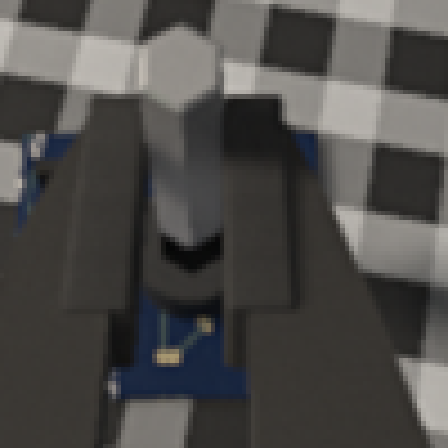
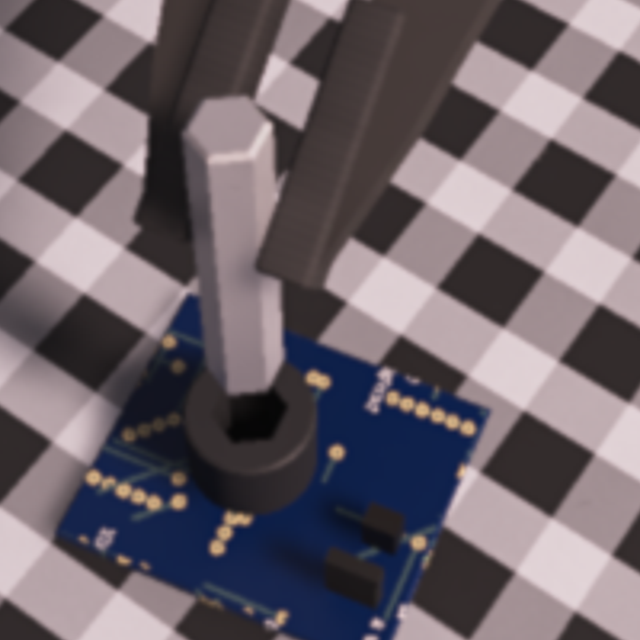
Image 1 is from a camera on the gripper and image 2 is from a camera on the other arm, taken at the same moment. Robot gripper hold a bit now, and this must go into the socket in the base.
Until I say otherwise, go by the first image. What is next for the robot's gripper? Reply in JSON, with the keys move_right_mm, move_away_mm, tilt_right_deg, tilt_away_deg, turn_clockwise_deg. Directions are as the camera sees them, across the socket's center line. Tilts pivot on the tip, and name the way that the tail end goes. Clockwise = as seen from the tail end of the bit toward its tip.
{"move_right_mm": -0.1, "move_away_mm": -0.2, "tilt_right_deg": 0, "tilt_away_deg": 0, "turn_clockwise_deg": 0}
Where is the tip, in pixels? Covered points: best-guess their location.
[191, 213]
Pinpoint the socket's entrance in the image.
[192, 239]
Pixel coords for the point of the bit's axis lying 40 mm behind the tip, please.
[183, 102]
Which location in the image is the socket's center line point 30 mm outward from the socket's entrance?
[187, 171]
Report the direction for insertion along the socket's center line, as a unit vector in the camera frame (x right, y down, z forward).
[0.00, 0.49, 0.87]
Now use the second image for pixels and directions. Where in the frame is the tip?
[245, 364]
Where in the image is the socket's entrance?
[249, 410]
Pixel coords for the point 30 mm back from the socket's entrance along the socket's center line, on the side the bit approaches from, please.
[240, 286]
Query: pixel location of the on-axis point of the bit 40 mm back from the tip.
[231, 180]
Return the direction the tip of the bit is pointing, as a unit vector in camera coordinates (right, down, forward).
[0.01, 0.63, 0.77]
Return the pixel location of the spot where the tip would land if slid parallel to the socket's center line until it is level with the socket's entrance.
[248, 411]
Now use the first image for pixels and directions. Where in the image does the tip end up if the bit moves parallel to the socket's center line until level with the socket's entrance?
[192, 237]
